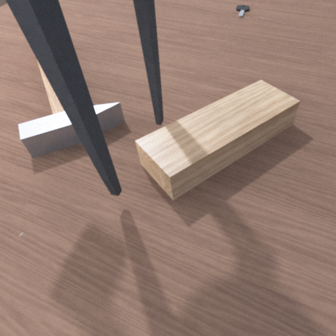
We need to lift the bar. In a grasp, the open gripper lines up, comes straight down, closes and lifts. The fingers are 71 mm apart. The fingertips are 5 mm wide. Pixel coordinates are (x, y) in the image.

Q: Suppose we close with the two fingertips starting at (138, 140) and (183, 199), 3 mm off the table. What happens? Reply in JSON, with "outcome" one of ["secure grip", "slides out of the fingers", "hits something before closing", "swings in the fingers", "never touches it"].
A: {"outcome": "secure grip"}
